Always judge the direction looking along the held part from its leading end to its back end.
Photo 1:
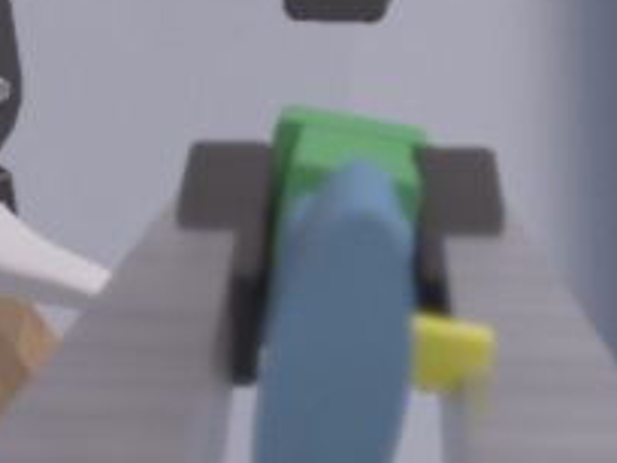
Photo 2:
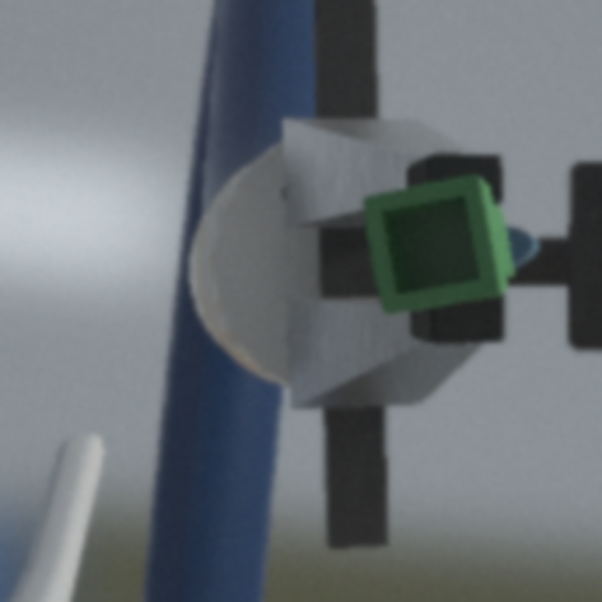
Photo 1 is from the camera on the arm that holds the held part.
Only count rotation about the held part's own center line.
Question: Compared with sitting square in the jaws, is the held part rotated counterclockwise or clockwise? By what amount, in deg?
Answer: 9° counterclockwise

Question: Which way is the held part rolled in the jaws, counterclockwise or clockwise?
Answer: counterclockwise

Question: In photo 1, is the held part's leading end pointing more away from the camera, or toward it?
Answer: away
